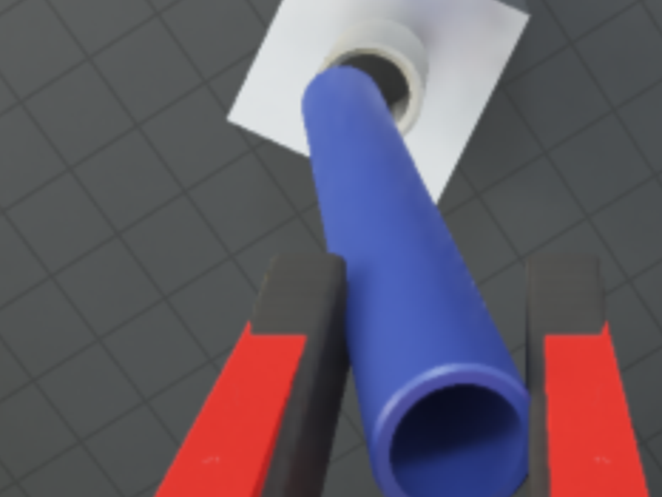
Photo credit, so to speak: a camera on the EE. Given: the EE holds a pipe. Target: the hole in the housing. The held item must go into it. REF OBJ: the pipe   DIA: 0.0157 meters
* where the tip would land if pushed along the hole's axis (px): (347, 91)
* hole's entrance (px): (367, 96)
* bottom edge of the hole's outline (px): (368, 137)

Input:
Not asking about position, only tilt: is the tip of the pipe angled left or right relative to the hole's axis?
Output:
left

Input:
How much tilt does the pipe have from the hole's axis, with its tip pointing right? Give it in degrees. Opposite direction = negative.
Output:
-11.2
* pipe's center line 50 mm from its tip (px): (368, 185)
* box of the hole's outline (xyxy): [324, 55, 409, 137]

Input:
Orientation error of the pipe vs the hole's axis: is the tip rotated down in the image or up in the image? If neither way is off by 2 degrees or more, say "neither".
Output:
neither

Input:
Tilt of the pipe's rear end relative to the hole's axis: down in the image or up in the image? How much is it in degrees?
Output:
down, 0.5 degrees
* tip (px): (341, 105)
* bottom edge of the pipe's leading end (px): (342, 143)
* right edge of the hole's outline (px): (409, 96)

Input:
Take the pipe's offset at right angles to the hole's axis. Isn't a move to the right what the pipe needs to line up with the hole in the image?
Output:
Yes

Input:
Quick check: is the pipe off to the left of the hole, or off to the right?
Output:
It's off to the left.
